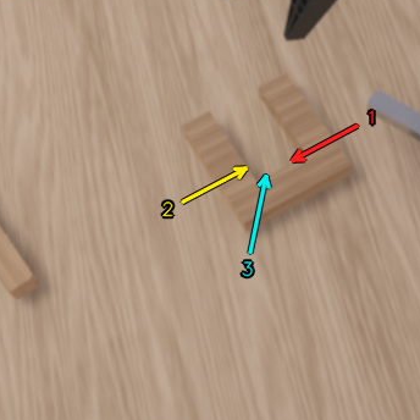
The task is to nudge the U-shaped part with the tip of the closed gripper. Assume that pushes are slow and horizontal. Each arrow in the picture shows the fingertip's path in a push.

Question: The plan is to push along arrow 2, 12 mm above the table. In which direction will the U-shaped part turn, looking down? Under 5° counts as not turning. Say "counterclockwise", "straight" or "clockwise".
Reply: straight
